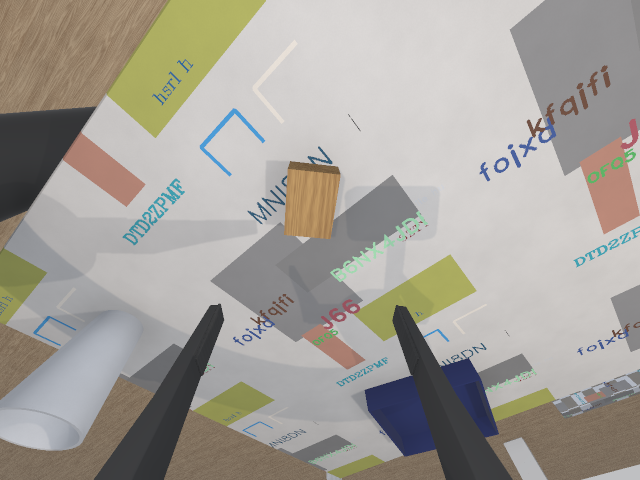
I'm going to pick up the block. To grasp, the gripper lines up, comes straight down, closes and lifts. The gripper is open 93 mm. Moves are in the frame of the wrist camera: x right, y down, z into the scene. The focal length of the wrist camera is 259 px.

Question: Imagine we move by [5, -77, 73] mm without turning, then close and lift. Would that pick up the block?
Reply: Yes.

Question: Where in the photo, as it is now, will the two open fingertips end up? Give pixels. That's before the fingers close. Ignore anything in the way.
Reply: [262, 193] and [375, 195]

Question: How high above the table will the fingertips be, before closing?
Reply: 19 mm

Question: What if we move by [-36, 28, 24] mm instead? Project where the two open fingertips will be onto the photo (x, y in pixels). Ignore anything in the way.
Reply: [179, 346] and [326, 346]

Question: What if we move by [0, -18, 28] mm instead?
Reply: [239, 272] and [381, 274]

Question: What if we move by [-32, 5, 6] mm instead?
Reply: [168, 317] and [334, 317]

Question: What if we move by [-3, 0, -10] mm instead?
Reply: [208, 317] and [392, 317]
